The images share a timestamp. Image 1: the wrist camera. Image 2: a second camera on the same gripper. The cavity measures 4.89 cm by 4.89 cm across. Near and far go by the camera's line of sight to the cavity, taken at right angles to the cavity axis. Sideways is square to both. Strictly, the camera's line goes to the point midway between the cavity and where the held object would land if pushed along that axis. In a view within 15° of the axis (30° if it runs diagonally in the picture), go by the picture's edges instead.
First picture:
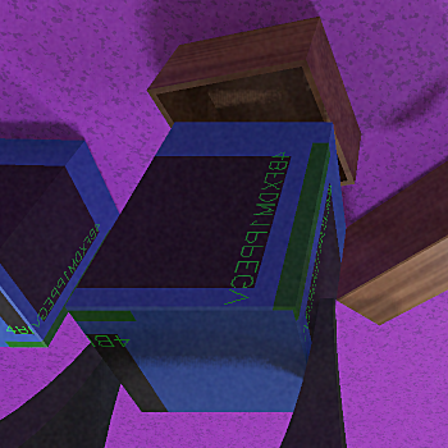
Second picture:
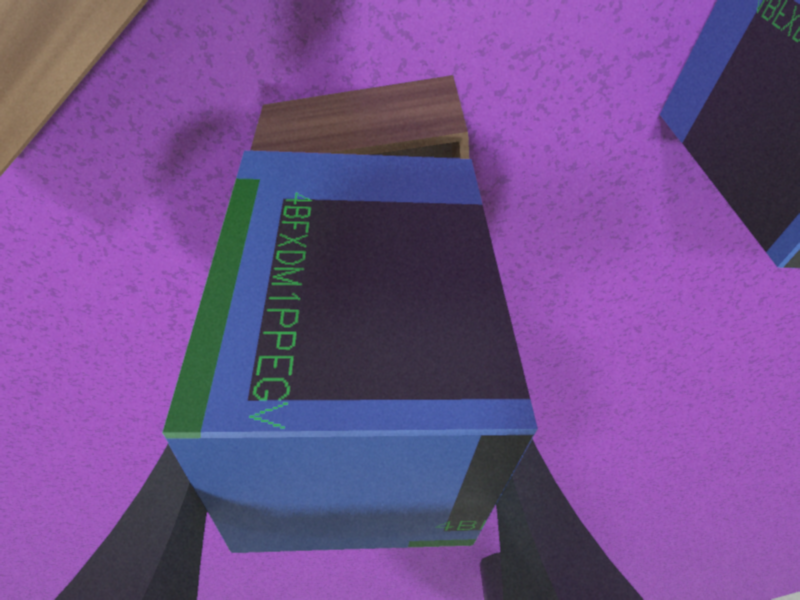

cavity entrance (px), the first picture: (258, 140)
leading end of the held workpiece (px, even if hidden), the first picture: (268, 178)
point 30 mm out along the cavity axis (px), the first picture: (234, 204)
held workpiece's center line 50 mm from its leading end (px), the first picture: (225, 311)
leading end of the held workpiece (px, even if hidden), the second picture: (358, 238)
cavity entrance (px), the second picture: (375, 233)
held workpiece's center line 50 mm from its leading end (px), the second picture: (356, 421)
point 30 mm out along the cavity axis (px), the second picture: (376, 317)
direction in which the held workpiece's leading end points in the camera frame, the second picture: [-0.05, -0.74, 0.67]
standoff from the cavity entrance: 11 mm
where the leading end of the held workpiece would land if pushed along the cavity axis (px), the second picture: (359, 210)
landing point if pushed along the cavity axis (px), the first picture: (275, 157)
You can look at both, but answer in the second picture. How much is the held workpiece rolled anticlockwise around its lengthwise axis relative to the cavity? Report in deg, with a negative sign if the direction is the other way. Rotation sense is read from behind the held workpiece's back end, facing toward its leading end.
-12
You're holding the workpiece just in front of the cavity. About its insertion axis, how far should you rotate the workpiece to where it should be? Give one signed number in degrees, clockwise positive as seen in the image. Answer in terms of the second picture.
-12°
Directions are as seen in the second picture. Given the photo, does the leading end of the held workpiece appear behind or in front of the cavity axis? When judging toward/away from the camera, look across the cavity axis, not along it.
in front
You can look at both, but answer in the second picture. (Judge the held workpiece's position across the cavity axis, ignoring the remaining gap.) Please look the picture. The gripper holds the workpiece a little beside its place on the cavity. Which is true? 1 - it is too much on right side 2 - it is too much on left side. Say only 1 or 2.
2
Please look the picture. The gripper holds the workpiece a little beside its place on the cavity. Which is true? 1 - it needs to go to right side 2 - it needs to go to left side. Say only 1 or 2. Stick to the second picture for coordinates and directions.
1
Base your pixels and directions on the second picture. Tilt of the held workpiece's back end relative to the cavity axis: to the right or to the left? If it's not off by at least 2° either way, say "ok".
ok
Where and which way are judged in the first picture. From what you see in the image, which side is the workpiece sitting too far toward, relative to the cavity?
The right
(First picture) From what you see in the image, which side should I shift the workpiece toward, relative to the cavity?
The left
